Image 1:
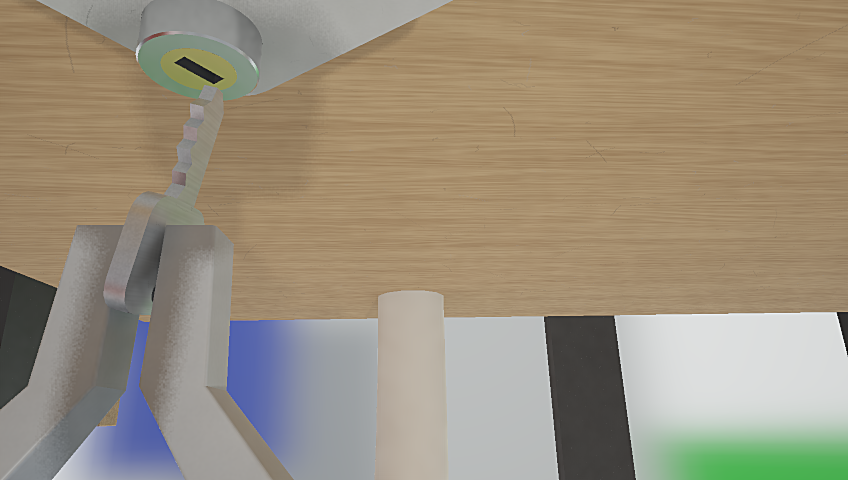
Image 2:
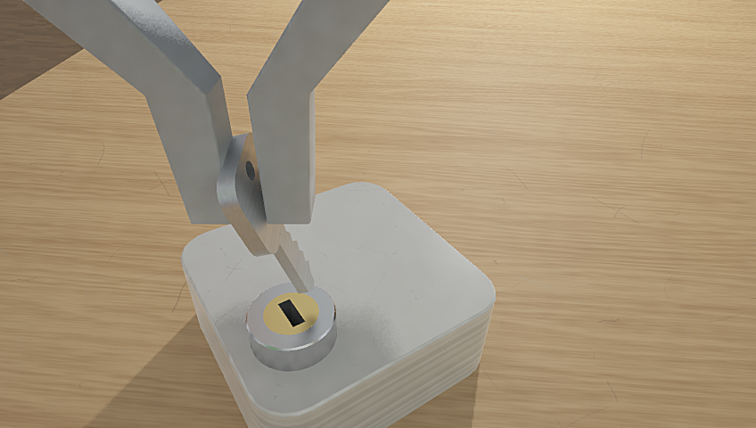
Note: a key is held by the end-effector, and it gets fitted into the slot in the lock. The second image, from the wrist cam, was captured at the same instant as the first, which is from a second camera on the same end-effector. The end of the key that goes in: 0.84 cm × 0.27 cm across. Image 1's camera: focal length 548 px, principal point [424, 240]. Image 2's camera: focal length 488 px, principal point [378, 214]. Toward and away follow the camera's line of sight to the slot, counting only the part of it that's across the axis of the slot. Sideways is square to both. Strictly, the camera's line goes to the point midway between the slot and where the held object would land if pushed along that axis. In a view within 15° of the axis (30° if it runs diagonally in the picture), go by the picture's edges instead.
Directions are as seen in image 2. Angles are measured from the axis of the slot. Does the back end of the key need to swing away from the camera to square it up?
Yes
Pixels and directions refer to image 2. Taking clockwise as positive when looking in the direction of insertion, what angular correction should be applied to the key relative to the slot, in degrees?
-34°
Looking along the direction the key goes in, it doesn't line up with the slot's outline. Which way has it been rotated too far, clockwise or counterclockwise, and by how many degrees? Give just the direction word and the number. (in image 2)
clockwise 34
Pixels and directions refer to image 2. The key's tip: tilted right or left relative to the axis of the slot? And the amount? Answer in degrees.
right, 17 deg
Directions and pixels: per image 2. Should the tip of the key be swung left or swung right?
It should be swung left.
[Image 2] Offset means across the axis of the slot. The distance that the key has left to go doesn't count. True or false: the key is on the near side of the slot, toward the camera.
False
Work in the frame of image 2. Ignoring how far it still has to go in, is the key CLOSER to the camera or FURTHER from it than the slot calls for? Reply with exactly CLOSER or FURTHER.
FURTHER
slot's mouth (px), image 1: [199, 70]
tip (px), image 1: [213, 89]
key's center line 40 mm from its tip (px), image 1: [148, 290]
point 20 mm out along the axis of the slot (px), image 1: [189, 160]
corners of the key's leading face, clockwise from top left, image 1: [204, 84], [217, 87], [222, 93], [209, 90]
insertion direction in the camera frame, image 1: [-0.03, -0.95, 0.30]
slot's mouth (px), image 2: [291, 312]
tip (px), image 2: [309, 285]
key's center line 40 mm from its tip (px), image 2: [241, 172]
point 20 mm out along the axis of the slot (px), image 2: [284, 255]
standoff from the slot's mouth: 6.6 mm
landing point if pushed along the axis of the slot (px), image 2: [310, 303]
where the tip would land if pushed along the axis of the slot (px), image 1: [216, 60]
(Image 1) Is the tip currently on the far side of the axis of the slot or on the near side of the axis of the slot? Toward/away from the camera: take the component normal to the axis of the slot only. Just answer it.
near side
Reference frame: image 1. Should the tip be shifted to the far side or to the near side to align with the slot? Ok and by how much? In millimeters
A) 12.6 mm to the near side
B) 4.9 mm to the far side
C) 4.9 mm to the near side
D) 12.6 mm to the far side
B
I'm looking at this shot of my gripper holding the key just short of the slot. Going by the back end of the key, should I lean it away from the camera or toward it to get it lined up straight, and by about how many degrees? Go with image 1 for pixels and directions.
Toward the camera, 14°
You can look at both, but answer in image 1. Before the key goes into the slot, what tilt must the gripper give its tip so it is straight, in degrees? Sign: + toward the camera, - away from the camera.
-14°
